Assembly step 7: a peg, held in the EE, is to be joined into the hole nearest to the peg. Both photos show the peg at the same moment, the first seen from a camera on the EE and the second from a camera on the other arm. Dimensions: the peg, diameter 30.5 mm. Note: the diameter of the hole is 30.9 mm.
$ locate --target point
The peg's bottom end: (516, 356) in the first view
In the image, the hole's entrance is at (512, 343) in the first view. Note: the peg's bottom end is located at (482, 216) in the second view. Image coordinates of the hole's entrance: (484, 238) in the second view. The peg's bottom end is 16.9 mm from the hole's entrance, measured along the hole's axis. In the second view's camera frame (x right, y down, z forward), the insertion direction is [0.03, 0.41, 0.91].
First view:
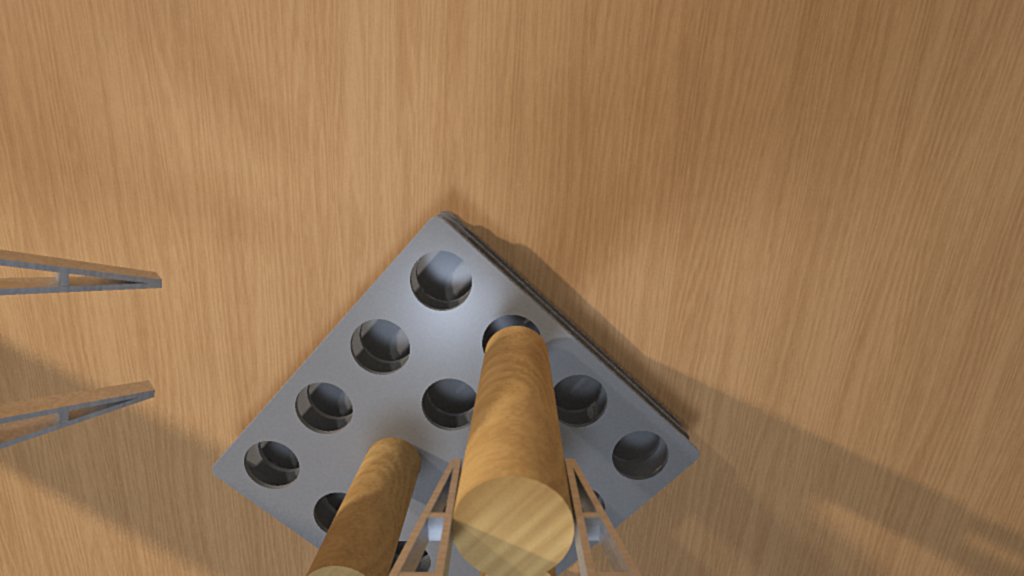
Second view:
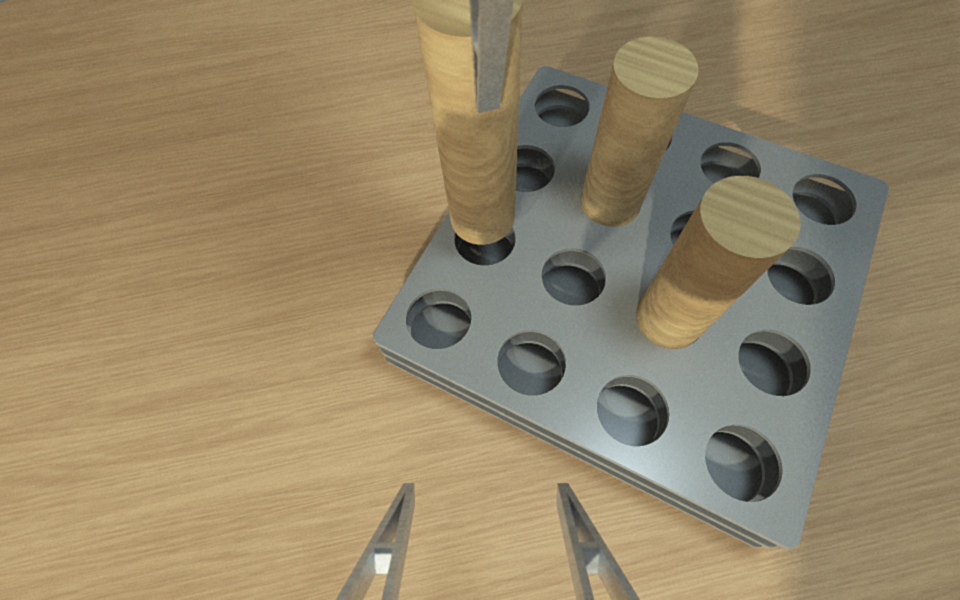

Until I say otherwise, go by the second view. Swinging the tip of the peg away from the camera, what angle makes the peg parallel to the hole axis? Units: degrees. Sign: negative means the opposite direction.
-1
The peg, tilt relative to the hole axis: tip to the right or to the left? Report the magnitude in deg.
right, 1°
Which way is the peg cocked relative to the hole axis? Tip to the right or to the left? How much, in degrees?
right, 1°
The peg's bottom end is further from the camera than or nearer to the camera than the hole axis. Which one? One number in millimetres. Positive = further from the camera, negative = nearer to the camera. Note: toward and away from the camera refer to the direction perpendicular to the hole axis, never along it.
2.1
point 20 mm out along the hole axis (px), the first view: (511, 358)
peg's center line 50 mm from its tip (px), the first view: (515, 406)
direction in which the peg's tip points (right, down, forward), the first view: [0.03, -0.25, 0.97]
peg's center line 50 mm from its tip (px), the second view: (477, 147)
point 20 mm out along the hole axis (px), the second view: (483, 216)
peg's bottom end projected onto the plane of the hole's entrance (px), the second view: (483, 234)
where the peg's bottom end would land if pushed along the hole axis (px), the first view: (516, 343)
